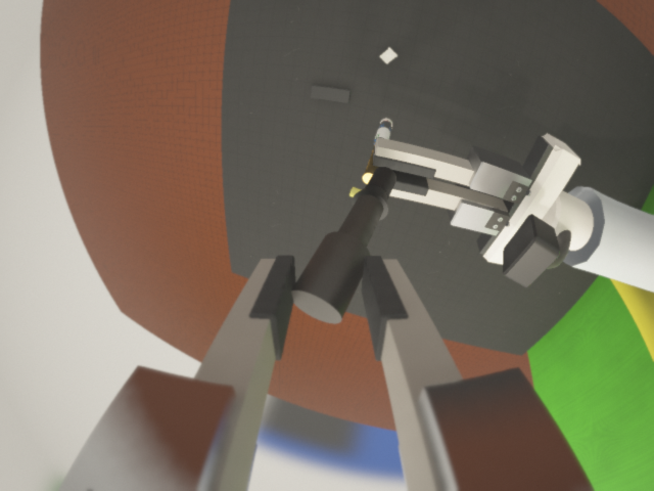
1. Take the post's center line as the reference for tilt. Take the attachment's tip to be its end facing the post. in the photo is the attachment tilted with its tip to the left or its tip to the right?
right
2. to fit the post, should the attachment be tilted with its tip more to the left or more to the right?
left
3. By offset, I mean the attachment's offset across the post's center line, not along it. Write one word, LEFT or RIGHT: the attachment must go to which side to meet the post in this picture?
LEFT
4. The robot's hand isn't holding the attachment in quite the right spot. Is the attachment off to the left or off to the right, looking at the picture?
It's off to the right.
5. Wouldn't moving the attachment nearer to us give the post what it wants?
No
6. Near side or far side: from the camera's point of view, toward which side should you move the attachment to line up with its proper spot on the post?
Far side
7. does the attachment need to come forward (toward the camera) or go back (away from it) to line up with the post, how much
back, 9.1 mm
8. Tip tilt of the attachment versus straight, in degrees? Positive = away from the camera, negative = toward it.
-5°
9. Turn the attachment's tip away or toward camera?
away
